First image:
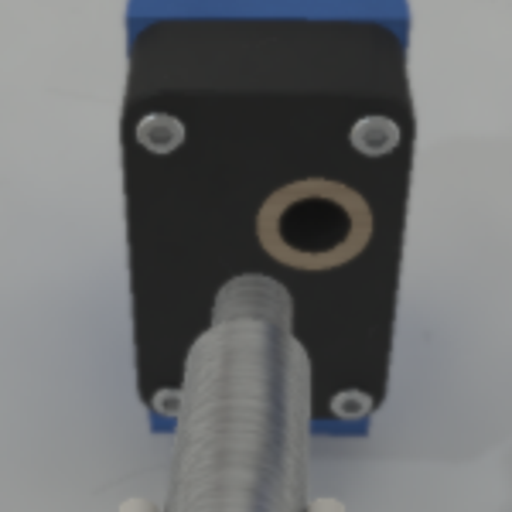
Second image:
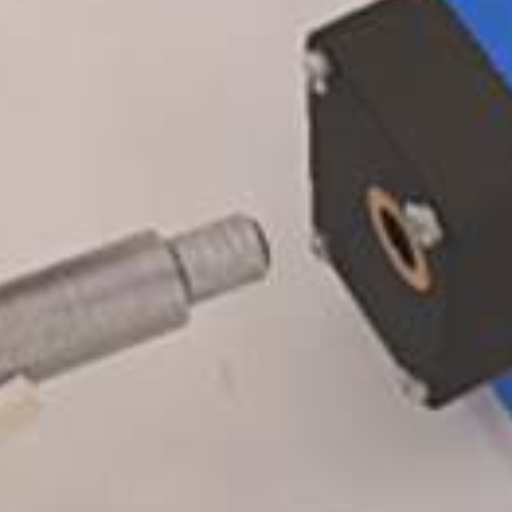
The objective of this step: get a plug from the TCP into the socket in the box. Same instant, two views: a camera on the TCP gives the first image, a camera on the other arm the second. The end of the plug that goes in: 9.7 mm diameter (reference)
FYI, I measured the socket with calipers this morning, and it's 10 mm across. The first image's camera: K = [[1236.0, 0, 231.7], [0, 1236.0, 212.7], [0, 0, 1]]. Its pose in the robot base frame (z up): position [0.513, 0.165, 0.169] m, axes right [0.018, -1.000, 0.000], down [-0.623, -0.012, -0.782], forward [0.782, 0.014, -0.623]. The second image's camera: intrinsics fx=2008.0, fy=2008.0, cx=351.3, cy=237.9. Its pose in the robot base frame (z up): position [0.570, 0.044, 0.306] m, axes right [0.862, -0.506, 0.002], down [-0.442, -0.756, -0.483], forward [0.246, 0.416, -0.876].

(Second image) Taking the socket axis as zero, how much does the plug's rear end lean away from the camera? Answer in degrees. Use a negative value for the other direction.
-6

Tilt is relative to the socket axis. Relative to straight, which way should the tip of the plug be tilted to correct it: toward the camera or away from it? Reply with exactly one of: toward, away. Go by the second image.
toward

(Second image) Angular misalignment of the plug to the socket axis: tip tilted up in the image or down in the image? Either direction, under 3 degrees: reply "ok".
down

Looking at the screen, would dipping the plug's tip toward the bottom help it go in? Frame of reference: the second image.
No

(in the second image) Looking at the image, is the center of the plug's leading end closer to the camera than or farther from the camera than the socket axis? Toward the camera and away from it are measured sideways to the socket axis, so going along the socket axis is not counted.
farther

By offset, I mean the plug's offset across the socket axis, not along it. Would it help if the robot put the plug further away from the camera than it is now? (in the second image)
No
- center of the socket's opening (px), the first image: (314, 225)
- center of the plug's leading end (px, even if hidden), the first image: (254, 300)
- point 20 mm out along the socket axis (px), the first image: (320, 327)
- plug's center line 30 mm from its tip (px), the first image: (239, 466)
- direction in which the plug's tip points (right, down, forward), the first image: [0.06, -0.51, 0.86]
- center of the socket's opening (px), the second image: (398, 238)
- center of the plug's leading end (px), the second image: (259, 242)
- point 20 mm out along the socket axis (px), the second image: (271, 303)
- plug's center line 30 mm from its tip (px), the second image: (56, 319)
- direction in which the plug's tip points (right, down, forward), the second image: [0.88, -0.34, 0.34]
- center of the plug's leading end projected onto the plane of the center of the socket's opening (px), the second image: (368, 187)
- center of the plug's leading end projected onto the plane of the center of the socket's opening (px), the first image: (254, 213)
